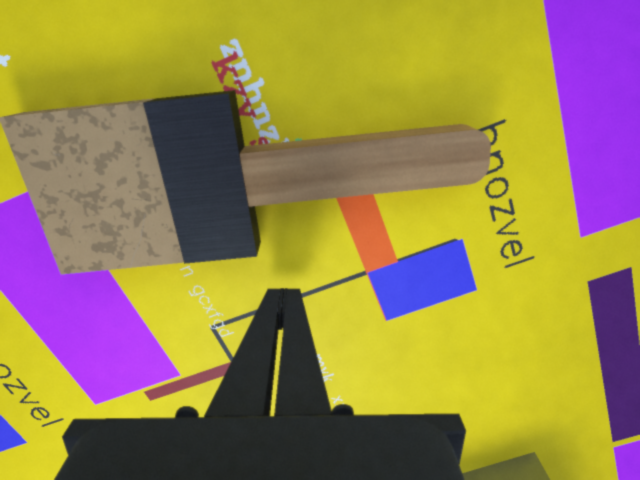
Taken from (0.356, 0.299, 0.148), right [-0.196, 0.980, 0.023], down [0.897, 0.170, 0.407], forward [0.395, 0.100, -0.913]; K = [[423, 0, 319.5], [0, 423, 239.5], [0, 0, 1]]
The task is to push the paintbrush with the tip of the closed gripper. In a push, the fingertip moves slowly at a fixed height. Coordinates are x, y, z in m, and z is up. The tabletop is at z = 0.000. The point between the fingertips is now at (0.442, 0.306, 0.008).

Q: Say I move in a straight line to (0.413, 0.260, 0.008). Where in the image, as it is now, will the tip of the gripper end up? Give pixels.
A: (167, 202)

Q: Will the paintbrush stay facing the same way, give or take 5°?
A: No.

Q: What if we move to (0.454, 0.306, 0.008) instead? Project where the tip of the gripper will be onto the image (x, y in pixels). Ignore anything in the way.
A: (279, 320)

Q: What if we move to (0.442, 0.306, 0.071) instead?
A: (270, 432)

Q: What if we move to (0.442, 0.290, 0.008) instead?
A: (243, 289)
